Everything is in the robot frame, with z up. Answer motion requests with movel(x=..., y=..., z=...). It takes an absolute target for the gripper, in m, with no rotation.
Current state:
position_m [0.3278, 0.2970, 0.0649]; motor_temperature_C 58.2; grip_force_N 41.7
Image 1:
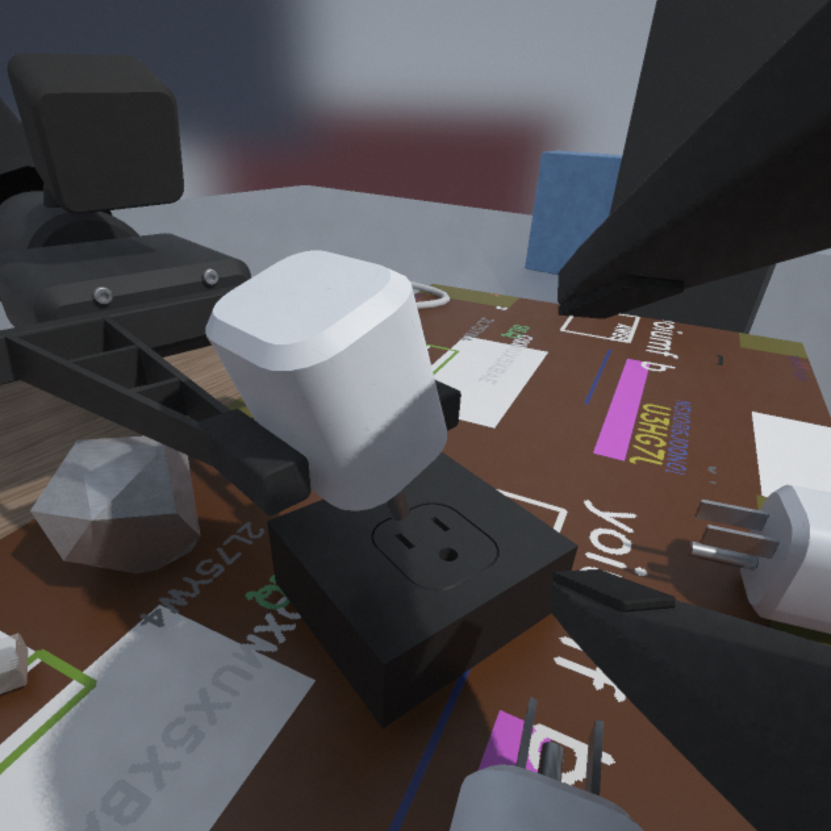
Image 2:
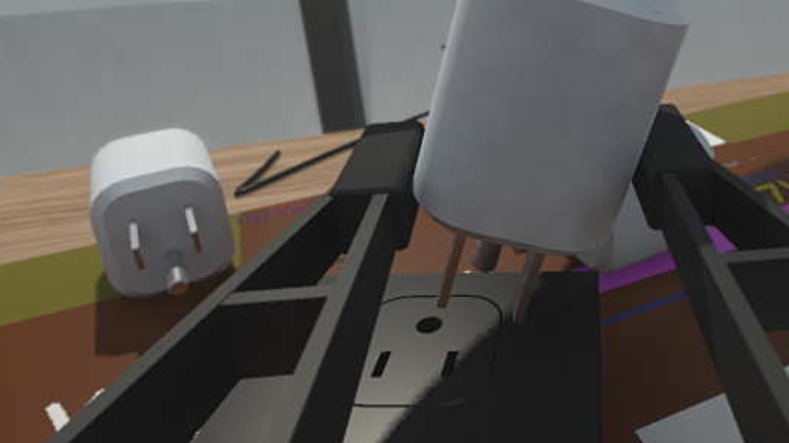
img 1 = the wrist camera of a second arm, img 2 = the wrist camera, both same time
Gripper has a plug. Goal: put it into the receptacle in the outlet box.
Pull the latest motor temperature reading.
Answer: 58.2 C
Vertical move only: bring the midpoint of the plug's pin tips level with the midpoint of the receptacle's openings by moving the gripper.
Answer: movel(x=0.3278, y=0.2970, z=0.0485)
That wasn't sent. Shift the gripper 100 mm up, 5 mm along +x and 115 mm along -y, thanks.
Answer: movel(x=0.3328, y=0.1820, z=0.1649)
